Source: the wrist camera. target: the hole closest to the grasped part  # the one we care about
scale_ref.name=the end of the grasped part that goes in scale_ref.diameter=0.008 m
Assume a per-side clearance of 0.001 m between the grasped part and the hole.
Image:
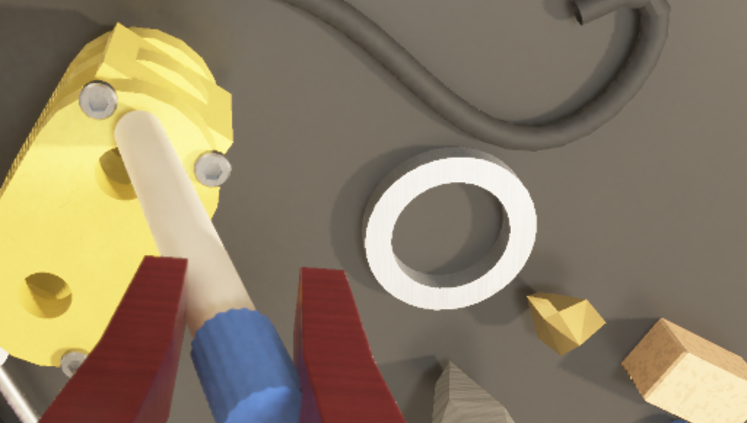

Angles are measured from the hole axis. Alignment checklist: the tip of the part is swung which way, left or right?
left
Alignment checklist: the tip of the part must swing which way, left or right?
right
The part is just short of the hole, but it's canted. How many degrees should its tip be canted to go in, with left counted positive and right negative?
-14.5°
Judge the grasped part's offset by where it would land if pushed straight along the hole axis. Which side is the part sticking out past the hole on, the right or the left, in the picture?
right
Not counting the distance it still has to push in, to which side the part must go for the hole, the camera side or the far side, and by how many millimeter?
To the far side, 9.2 mm.
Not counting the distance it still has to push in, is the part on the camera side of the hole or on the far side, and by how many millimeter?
On the camera side, 9.2 mm.
